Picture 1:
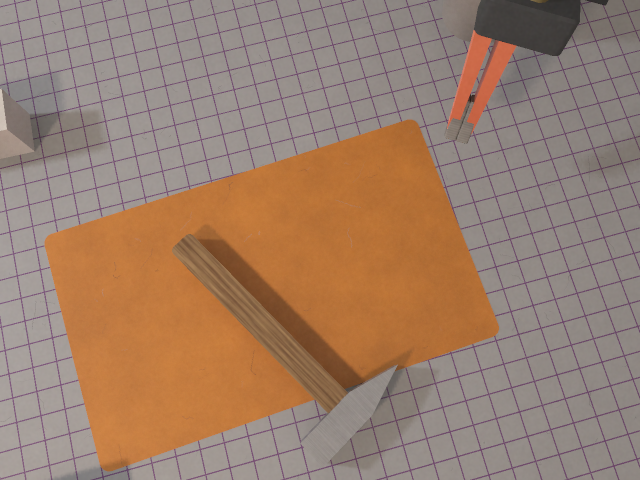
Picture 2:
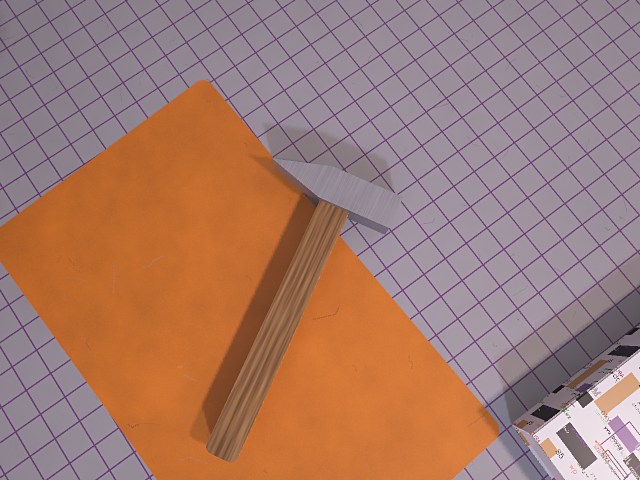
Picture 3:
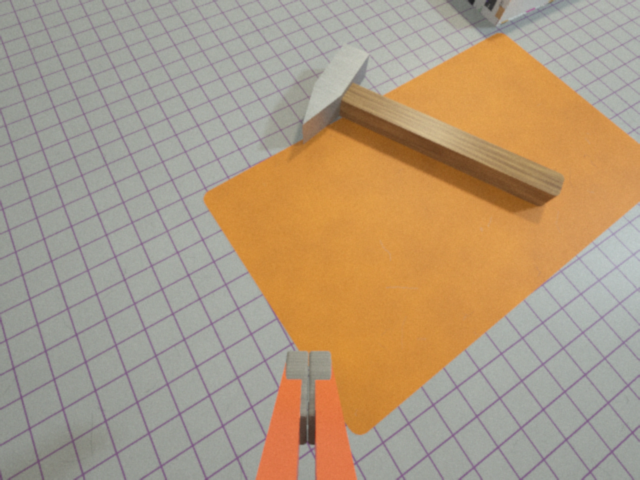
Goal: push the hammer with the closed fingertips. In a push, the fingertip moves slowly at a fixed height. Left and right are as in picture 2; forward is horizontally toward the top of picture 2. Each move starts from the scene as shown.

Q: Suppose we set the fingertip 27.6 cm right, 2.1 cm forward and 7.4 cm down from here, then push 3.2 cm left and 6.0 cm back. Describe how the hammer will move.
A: It slides, and turns clockwise by about 55° (seen from above).

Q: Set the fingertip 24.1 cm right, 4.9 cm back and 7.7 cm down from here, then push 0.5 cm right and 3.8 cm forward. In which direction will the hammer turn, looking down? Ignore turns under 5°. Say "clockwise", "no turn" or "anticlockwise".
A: anticlockwise

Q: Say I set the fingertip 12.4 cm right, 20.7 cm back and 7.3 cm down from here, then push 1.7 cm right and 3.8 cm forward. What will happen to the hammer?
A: It slides along with almost no turn.
